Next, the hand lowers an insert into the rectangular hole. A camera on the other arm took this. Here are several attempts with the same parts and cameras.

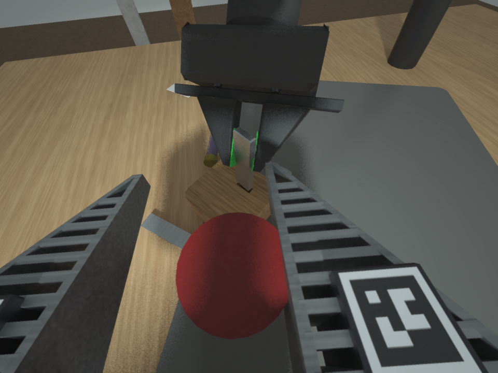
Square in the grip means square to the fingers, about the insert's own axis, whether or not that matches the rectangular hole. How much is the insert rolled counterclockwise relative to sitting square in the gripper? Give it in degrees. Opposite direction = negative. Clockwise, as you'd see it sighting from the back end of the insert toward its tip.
-27
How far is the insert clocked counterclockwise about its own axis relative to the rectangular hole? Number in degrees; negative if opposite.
-5
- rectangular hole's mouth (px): (244, 186)

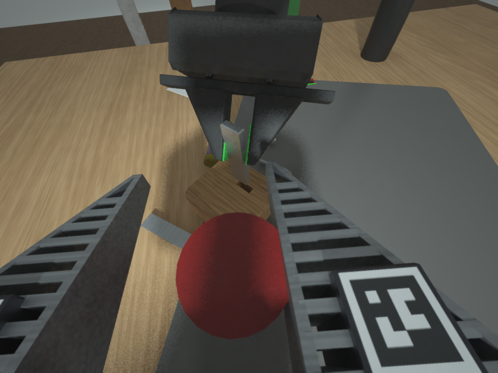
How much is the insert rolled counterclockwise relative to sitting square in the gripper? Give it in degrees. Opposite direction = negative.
-26
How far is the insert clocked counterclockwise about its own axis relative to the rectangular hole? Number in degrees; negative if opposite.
1
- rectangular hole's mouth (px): (244, 186)

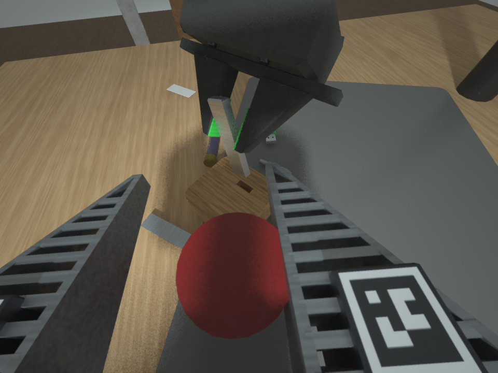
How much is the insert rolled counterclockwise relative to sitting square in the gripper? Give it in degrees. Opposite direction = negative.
-7
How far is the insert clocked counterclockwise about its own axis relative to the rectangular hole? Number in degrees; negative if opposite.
-4
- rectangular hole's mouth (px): (244, 186)

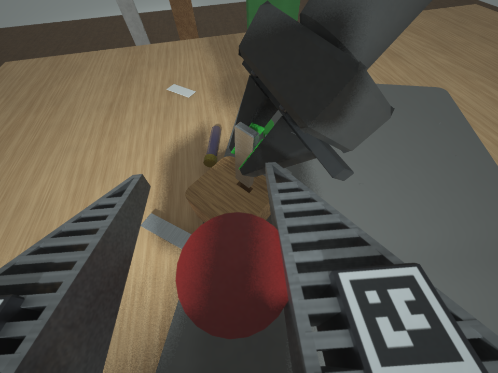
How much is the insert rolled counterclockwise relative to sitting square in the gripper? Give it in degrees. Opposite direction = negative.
29
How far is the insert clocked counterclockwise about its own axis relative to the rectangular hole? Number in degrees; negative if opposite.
0
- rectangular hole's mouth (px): (244, 186)

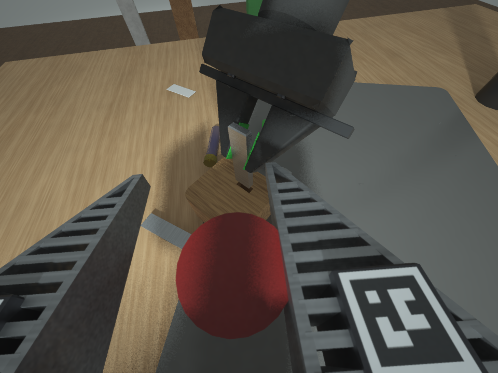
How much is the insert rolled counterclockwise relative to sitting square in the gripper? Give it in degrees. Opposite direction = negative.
0
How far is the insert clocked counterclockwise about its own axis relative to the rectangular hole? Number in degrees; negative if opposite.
0
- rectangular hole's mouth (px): (244, 186)

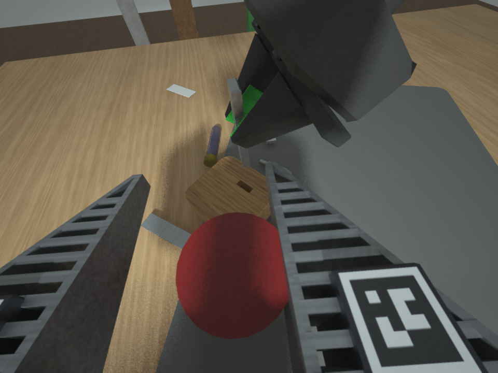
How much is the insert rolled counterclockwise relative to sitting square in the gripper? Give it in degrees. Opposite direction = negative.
0
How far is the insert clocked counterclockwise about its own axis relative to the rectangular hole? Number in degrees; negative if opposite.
-38
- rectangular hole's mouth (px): (244, 186)
